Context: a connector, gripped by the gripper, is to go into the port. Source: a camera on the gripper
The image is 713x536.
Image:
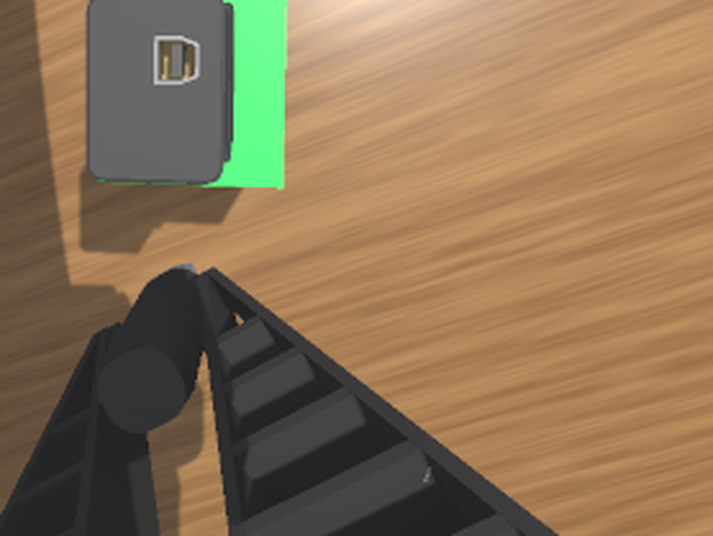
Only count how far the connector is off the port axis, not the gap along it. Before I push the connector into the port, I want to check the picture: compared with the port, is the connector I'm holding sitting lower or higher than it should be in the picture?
lower
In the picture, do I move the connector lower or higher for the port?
Move it higher in the picture.
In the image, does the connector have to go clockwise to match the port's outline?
Yes.
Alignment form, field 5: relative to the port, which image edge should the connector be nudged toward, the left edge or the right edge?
Left edge
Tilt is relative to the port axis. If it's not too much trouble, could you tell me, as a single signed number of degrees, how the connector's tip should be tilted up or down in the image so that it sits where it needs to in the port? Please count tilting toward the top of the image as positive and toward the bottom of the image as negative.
+2°
